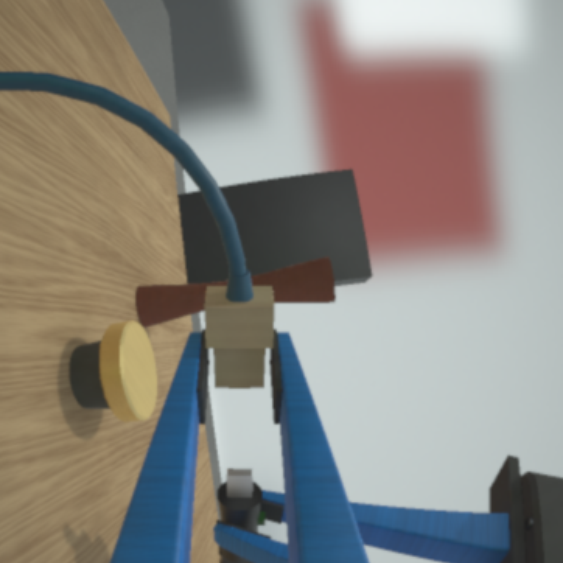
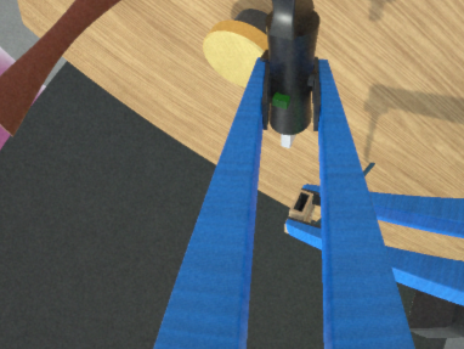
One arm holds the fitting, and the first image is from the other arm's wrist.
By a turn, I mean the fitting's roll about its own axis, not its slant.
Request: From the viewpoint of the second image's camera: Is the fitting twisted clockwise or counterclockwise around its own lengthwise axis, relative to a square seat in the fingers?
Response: clockwise

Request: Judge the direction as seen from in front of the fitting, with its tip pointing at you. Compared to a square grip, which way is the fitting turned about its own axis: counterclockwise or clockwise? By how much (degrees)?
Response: counterclockwise, 19 deg

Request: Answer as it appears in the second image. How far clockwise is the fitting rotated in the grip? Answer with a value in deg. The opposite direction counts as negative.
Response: 19

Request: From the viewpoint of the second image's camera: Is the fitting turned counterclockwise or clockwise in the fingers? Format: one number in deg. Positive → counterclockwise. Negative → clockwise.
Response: -19
